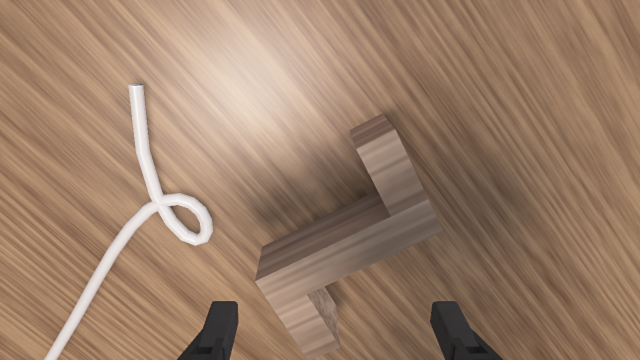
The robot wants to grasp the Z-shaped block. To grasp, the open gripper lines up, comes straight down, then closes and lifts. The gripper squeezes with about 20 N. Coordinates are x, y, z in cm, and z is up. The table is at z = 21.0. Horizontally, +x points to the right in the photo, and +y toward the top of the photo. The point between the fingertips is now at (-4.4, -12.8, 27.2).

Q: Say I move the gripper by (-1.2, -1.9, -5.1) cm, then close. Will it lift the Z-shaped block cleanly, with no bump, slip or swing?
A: Yes.

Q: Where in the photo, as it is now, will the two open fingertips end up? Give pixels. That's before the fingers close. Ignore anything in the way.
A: (232, 278) and (375, 278)

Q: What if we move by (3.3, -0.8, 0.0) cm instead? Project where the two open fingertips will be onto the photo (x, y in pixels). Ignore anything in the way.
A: (330, 329) and (517, 329)

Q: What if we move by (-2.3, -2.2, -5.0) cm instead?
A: (209, 284) and (352, 284)

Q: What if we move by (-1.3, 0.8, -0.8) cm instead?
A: (205, 279) and (392, 279)

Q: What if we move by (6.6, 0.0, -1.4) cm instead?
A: (414, 286) and (588, 287)

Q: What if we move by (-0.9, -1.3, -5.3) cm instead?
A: (239, 265) and (381, 265)
